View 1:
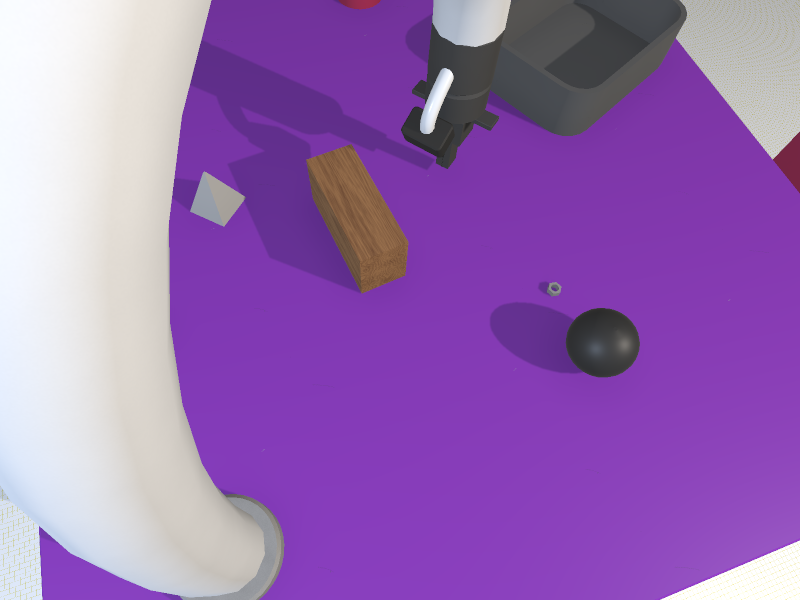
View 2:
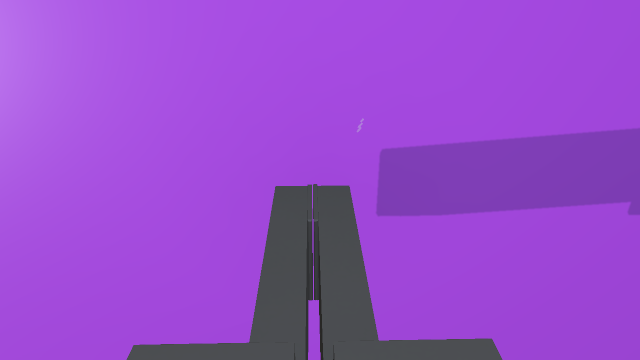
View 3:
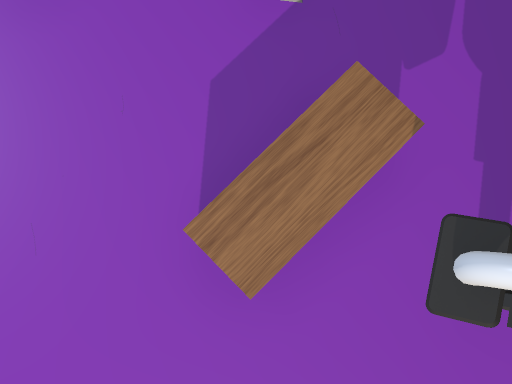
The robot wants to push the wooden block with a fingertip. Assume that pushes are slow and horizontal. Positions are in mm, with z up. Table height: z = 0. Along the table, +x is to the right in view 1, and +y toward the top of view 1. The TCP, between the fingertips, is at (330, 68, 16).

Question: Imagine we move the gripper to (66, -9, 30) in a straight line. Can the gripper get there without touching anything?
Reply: No.
